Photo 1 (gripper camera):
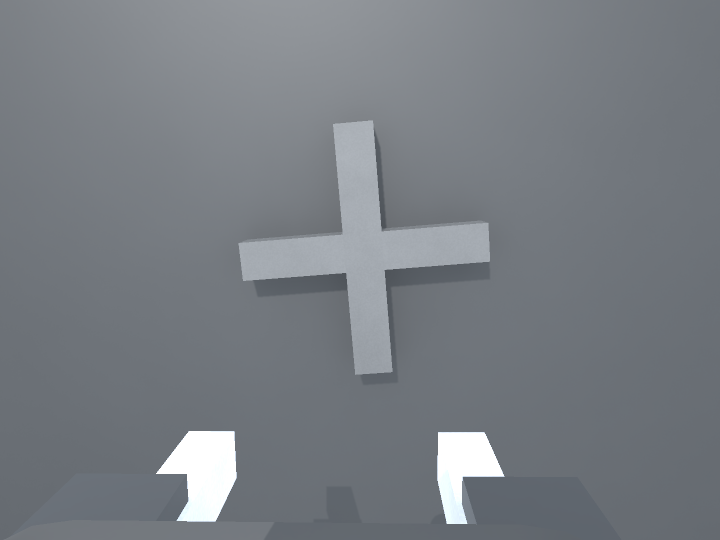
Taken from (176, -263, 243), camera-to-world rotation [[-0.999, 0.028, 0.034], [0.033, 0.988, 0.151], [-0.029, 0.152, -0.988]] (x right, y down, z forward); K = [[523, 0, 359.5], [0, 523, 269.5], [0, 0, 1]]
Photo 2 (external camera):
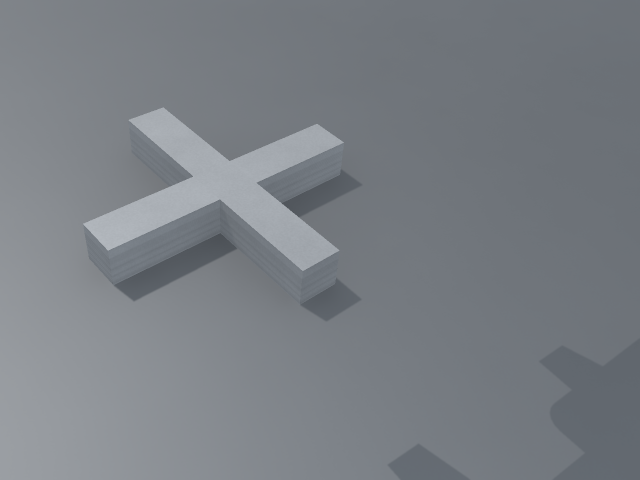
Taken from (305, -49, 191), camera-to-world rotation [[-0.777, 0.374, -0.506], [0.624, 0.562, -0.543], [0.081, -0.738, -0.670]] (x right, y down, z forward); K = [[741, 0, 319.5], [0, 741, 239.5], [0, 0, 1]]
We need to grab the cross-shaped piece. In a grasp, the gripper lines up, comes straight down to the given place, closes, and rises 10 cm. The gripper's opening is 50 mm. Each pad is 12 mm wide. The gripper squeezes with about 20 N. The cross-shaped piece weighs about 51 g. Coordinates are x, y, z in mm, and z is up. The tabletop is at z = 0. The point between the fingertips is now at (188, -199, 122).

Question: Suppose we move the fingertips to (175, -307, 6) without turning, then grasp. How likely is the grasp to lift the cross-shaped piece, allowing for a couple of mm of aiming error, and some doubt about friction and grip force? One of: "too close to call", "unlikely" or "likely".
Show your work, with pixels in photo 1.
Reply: Open fingertips: (318, 88) and (434, 86)
Their height above the table: 6 mm
Way in: clear.
Between the pads: nothing. They close 9 mm to the side of it.
Answer: unlikely

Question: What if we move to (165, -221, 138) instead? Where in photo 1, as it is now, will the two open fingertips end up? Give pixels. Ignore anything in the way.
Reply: (314, 394) and (554, 394)

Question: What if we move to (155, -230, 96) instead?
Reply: (366, 306) and (542, 306)

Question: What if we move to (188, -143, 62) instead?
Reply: (287, 511) and (420, 512)
